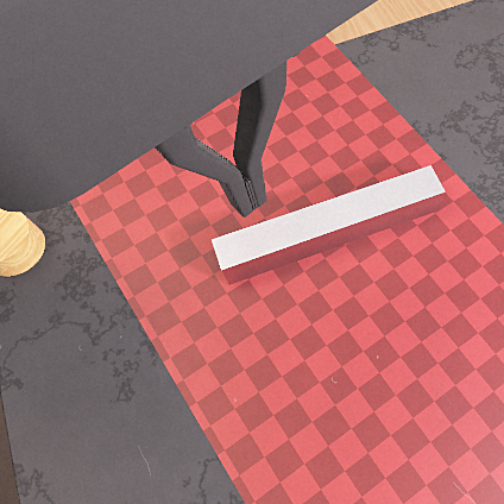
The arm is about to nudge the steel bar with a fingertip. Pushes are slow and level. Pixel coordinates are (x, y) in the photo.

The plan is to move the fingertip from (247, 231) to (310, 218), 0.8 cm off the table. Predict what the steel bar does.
It slides along with almost no turn.
